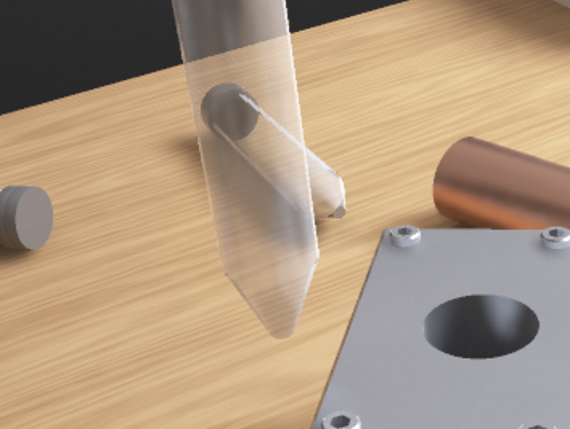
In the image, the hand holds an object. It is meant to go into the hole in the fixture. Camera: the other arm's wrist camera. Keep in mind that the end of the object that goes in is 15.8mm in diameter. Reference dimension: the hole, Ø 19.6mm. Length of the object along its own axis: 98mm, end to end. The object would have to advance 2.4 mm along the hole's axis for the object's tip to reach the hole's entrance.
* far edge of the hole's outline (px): (472, 295)
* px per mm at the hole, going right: 6.0
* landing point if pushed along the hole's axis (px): (284, 344)
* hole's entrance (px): (480, 325)
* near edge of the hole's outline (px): (488, 358)
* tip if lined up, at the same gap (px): (479, 313)
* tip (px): (282, 332)
